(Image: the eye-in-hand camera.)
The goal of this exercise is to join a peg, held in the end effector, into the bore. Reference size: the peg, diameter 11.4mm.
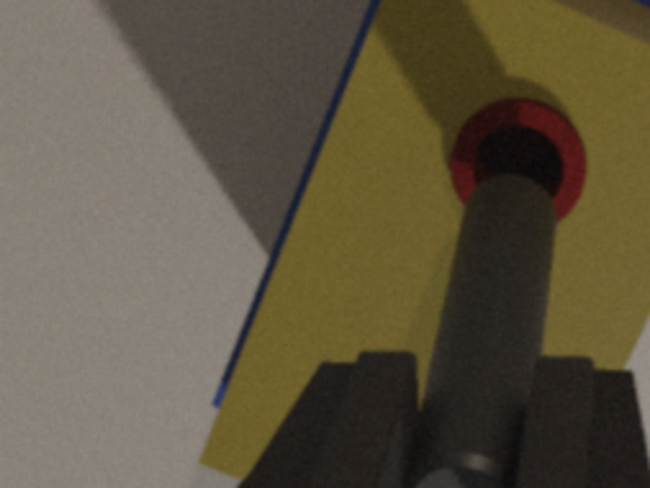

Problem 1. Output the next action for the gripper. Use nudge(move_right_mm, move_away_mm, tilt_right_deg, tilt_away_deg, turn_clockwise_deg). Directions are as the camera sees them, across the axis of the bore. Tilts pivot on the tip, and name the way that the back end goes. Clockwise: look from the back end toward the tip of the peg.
nudge(-0.4, -3.0, -2, -7, 0)
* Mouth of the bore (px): (518, 169)
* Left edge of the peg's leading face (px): (472, 205)
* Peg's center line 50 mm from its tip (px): (474, 433)
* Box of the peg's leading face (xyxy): [471, 178, 549, 249]
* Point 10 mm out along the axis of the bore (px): (512, 193)
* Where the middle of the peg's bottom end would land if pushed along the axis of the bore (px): (515, 192)
